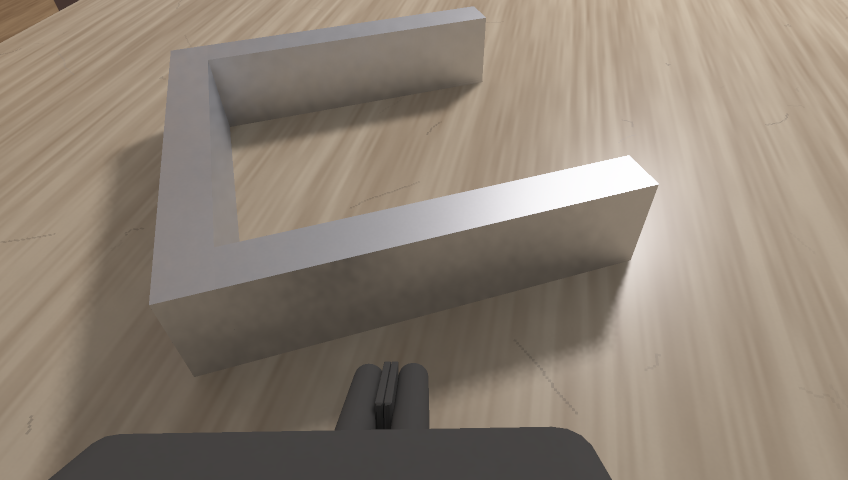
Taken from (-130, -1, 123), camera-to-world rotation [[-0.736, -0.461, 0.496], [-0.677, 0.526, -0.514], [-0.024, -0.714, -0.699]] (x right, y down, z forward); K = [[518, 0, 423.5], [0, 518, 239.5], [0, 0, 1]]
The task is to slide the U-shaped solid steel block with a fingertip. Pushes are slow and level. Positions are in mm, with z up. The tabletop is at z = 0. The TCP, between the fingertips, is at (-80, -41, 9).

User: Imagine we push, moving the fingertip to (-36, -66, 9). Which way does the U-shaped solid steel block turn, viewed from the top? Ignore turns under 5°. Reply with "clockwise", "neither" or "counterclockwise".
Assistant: neither

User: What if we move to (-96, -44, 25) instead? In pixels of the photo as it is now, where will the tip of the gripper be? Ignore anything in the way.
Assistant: (454, 391)

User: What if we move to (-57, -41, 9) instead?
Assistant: (331, 340)

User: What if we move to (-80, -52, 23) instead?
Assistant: (422, 330)
